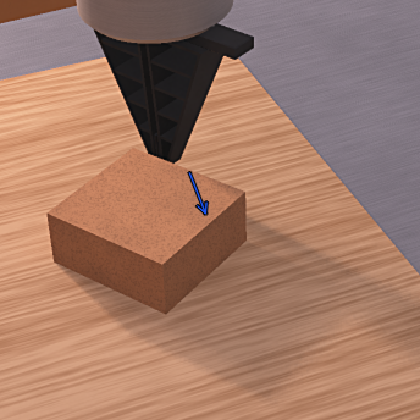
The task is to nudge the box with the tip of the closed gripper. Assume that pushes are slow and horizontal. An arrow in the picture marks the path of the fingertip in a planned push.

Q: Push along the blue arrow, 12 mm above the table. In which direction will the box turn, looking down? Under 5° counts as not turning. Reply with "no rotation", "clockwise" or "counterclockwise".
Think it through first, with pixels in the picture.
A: The push goes from (189, 172) to (205, 213).
In the picture, it goes mostly down.
The center of mass is at (148, 227).
The push's line passes right of the center of mass.
Pushing down, right of the center of mass, turns it clockwise.
Answer: clockwise
